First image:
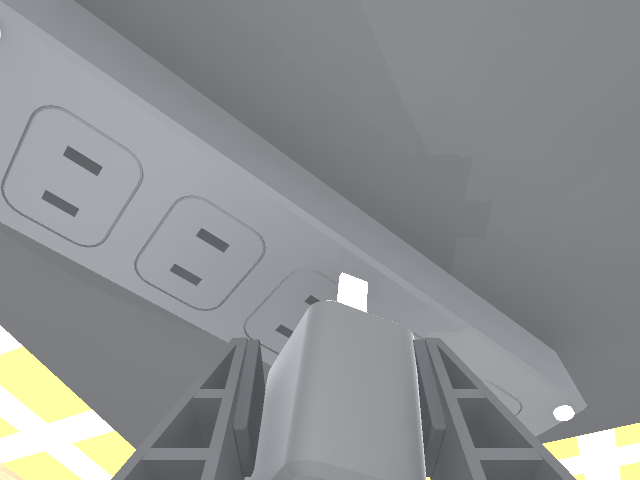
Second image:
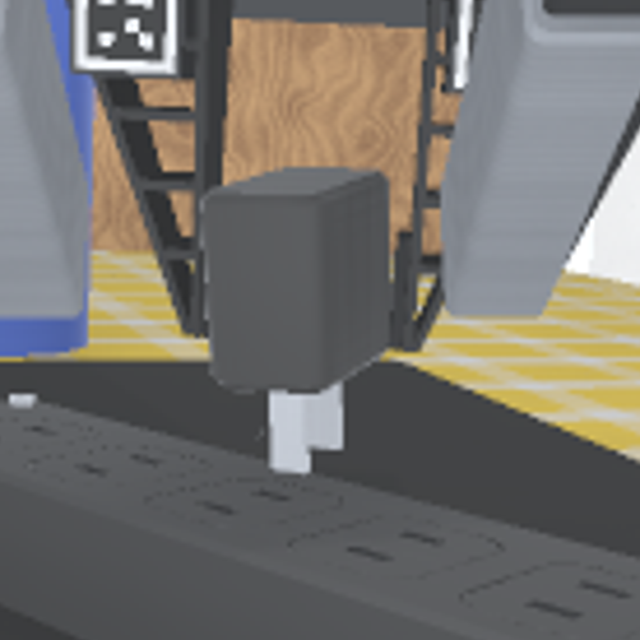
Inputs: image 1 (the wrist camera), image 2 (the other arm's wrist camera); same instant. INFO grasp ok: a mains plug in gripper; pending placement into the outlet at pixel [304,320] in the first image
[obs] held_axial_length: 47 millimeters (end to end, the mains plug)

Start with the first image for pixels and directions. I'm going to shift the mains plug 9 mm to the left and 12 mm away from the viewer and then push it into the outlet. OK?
Not yet. Tilt the mains plug's back end 4.9° to the right and 6.7° toward the viewer, pivoting on its tip. Turn it 15.0° clockwise, as seen from its back end. Then make that move, and guide it straight in.
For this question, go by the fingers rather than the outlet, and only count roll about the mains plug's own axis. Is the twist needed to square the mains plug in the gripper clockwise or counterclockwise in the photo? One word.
counterclockwise
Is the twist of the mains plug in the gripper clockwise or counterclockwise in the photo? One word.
clockwise
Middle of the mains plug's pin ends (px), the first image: (341, 295)
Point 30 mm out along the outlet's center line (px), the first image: (297, 422)
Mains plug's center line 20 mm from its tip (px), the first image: (335, 368)
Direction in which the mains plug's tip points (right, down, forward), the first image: [0.10, -0.63, 0.77]
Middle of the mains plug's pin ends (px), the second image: (308, 459)
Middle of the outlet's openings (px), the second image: (245, 501)
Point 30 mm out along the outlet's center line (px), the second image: (253, 318)
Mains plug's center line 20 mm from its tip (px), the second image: (303, 346)
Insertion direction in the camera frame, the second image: [-0.05, 0.98, 0.19]
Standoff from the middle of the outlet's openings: 5 mm
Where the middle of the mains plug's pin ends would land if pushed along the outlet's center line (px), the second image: (307, 487)
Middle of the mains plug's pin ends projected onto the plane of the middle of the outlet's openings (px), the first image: (341, 282)
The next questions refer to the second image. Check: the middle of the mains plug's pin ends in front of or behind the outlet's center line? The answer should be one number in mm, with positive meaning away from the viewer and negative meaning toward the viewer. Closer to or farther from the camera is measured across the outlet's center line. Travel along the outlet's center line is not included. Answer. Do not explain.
12
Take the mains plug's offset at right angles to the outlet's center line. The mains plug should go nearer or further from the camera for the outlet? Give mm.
Nearer, 12 mm.
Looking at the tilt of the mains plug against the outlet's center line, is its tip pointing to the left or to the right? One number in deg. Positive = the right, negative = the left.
5.4
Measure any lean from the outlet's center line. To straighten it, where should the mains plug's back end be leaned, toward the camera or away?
It should be leaned away from the camera.
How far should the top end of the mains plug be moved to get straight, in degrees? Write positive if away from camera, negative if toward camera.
+6.3°
